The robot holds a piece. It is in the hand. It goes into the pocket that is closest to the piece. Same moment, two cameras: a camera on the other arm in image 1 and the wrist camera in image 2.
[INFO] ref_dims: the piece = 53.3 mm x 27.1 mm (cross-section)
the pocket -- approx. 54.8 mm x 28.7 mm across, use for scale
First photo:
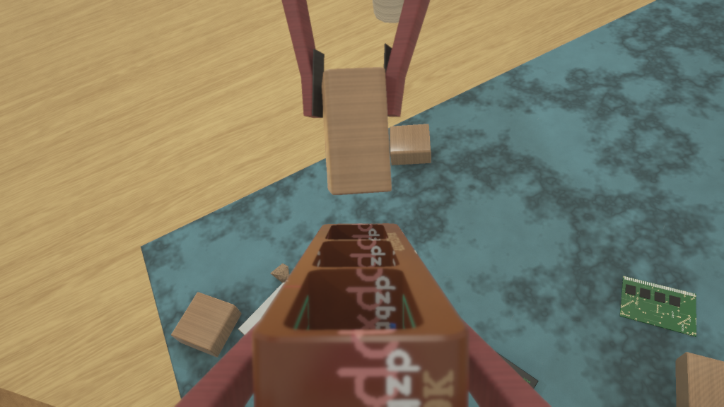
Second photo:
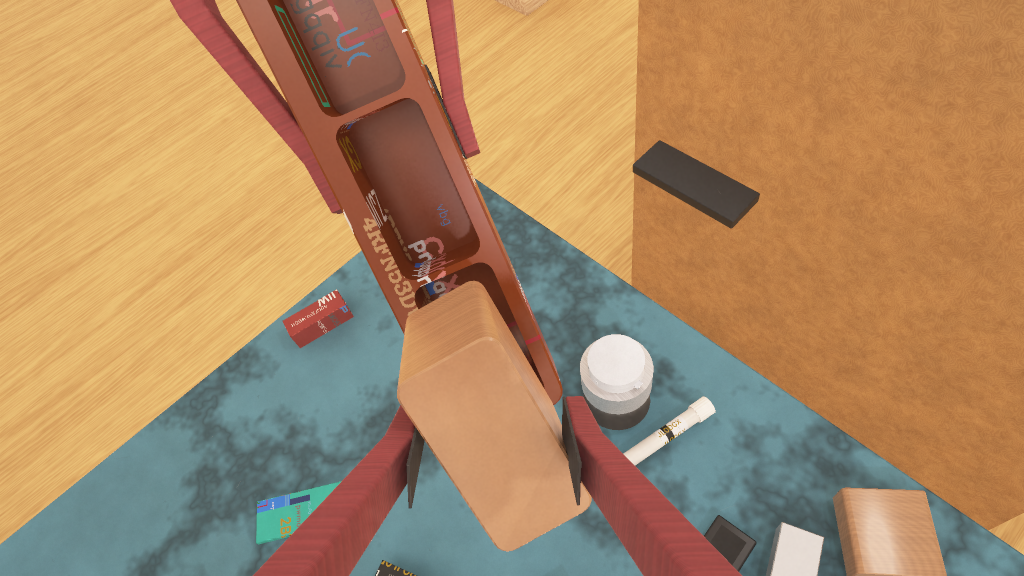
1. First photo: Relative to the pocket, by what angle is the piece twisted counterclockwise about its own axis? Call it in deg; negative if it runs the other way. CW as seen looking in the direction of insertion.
6

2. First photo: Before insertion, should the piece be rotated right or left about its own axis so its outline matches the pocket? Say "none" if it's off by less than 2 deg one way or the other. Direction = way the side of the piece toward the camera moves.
left

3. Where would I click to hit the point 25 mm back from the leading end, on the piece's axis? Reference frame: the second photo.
[488, 399]

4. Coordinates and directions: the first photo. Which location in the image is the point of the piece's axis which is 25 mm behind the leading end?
[353, 140]

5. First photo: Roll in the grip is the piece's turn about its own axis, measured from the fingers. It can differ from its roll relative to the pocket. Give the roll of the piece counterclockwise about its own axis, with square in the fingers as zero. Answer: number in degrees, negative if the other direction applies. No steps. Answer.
29

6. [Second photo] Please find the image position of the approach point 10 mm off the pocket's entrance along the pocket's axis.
[481, 355]

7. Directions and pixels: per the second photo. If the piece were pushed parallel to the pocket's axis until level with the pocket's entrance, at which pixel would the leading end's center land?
[480, 344]

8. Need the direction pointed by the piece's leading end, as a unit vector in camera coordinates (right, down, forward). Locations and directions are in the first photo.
[0.06, 1.00, 0.08]

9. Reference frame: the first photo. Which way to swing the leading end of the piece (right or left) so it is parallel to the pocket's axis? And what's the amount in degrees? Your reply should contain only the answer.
3 deg left

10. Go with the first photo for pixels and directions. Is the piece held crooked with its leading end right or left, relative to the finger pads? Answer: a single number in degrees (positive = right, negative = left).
5

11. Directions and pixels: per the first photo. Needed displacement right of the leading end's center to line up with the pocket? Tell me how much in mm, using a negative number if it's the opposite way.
0

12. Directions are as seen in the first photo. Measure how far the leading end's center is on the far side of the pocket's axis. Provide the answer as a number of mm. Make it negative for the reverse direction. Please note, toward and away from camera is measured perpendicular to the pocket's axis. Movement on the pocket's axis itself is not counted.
0

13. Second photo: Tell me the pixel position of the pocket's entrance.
[481, 344]

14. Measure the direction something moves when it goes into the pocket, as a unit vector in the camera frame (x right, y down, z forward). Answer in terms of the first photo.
[0.01, 1.00, 0.08]

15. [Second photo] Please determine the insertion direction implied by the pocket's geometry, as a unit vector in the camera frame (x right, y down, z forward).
[-0.07, -0.27, 0.96]

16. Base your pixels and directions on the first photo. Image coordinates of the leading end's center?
[357, 190]

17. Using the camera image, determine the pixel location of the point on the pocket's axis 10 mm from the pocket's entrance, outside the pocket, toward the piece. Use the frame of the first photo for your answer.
[356, 211]

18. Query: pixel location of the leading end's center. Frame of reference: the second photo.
[481, 366]

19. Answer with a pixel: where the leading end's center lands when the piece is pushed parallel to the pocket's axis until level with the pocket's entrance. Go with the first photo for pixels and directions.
[357, 231]

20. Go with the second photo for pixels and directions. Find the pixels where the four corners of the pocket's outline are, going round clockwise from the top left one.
[409, 291], [487, 257], [548, 394], [475, 425]

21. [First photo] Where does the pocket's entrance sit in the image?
[357, 231]
